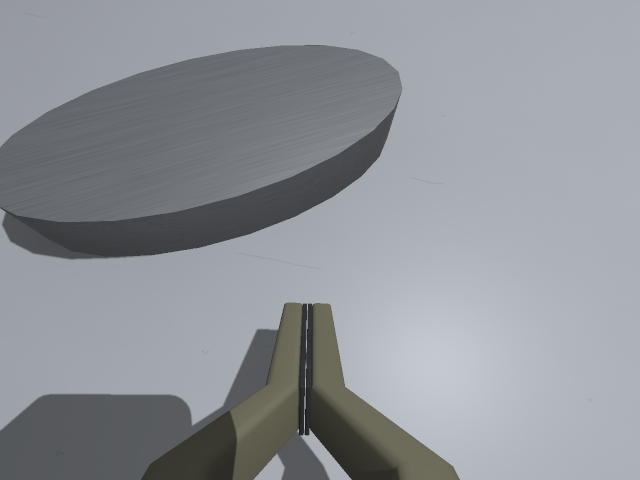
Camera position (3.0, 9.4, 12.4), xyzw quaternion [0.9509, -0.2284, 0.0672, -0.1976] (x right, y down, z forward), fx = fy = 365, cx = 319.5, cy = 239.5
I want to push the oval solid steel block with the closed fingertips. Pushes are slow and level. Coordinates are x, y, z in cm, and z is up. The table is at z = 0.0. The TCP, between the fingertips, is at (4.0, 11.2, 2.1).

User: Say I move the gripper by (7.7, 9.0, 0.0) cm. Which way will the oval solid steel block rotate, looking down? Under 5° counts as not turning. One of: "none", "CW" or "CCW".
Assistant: CCW

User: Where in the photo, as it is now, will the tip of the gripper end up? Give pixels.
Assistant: (376, 41)

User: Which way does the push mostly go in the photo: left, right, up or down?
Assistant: up

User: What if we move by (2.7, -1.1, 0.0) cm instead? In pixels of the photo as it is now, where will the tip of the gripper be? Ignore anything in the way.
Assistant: (410, 317)
